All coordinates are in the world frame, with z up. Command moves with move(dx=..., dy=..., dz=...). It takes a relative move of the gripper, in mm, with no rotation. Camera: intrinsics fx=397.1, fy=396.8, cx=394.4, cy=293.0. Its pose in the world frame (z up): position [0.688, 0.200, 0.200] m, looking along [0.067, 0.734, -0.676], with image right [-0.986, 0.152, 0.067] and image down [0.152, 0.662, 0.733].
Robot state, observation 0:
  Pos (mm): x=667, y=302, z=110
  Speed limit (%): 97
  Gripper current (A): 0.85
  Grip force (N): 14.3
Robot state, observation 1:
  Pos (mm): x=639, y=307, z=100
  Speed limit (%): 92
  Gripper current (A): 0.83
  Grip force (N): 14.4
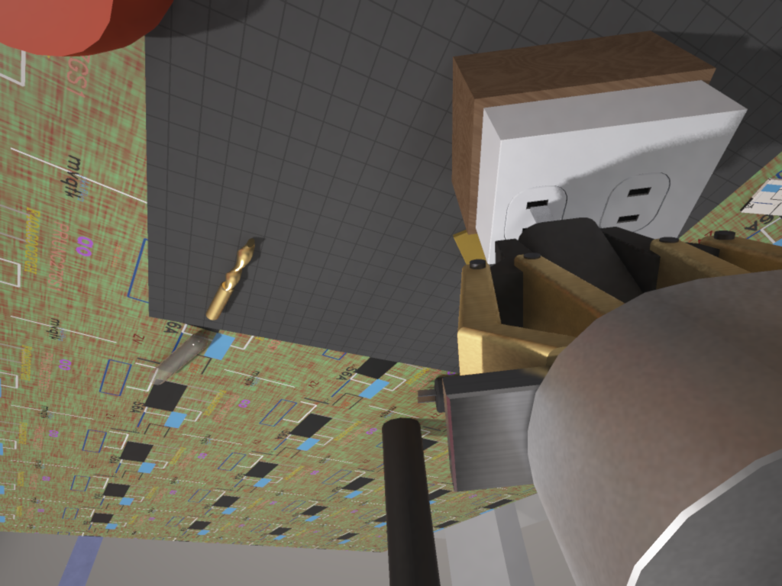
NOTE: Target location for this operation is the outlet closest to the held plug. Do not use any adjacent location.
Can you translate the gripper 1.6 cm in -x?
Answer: move(dx=-16, dy=0, dz=0)
